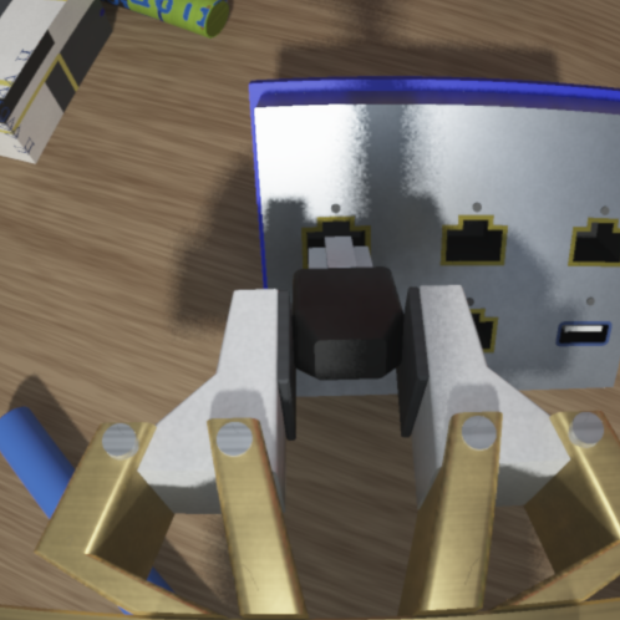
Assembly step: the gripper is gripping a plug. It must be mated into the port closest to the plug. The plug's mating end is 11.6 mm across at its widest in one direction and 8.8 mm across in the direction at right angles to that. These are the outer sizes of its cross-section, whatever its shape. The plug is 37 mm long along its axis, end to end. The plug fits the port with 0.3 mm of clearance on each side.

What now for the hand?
It's lined up and straight, so slide it straight in.
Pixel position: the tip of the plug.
(338, 262)
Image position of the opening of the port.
(336, 247)
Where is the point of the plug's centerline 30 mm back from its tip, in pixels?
(347, 337)
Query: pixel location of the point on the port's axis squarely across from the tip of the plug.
(338, 261)
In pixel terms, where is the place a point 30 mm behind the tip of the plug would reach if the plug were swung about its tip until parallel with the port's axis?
(346, 336)
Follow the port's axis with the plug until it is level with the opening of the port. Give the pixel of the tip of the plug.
(336, 248)
